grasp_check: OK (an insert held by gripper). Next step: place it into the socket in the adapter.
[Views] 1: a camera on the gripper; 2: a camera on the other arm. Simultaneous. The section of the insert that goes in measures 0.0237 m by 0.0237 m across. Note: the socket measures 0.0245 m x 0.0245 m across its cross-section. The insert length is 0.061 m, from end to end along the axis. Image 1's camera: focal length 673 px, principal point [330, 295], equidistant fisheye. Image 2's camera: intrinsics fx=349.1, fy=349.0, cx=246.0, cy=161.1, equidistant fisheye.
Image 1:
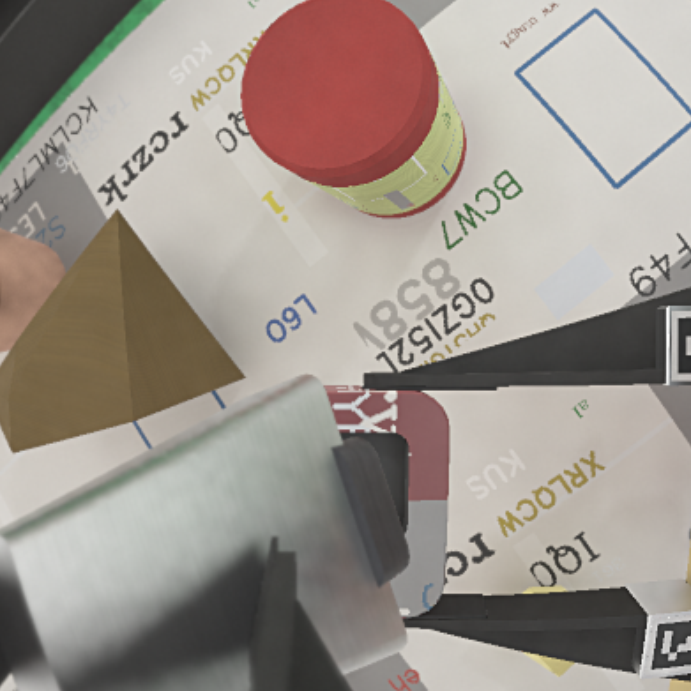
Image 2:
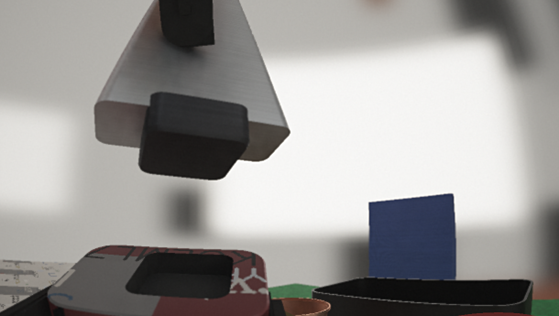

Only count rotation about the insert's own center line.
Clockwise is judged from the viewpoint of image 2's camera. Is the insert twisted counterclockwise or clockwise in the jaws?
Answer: Clockwise
